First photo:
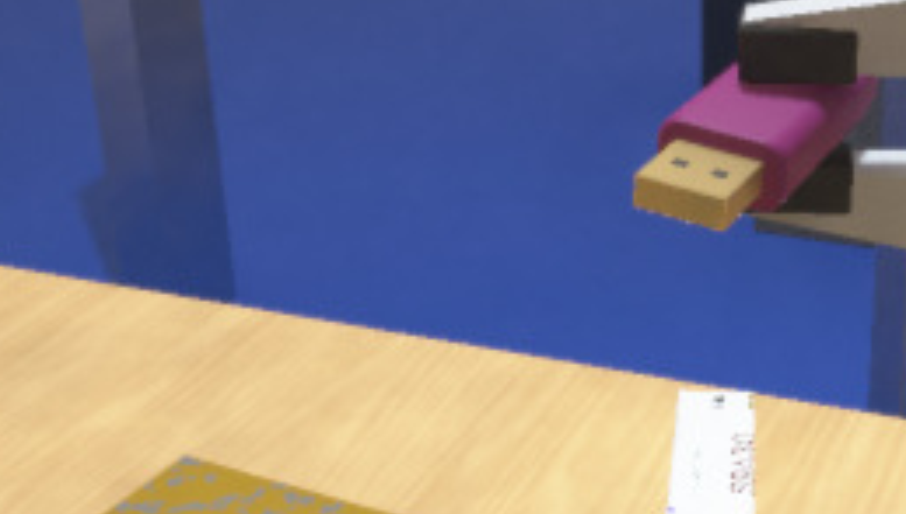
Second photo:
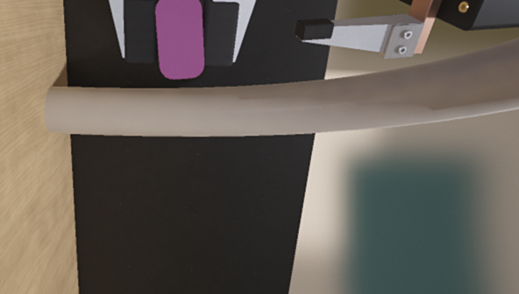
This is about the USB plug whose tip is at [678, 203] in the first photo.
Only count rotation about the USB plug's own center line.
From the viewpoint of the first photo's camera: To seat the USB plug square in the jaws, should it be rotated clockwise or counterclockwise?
counterclockwise

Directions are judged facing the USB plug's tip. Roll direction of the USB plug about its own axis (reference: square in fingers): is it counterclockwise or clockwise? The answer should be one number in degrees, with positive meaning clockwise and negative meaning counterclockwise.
6
